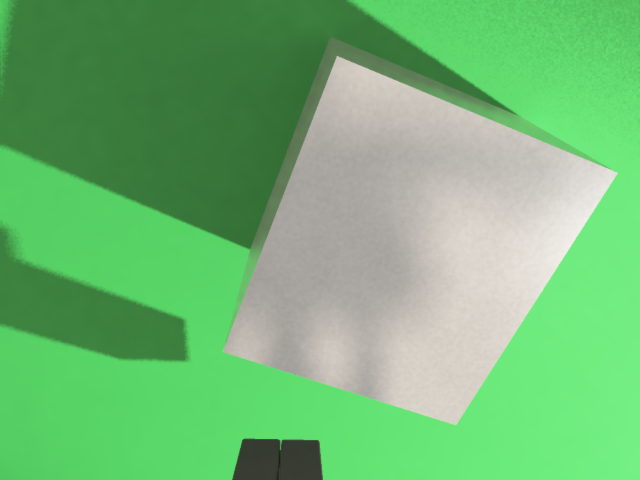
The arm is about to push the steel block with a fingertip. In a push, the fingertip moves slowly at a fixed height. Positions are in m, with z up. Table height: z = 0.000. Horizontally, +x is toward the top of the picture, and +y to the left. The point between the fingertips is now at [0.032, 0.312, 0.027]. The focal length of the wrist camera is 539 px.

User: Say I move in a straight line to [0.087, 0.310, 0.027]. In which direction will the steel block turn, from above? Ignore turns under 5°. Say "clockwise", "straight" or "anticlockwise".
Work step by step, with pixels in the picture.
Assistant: The push goes from [280, 460] to [283, 243].
In the picture, it goes mostly up.
The center of mass is at [389, 220]. Projected to the push's height, it's at [394, 233].
The push's line passes left of the center of mass.
Pushing up, left of the center of mass, turns it clockwise.
Answer: clockwise
